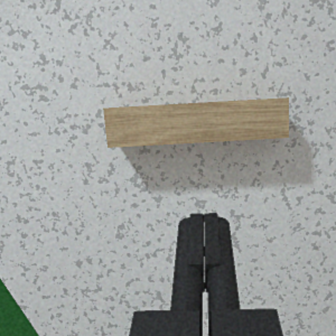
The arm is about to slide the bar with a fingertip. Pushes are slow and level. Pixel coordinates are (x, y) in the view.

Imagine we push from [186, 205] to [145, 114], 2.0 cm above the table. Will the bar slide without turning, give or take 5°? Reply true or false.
false
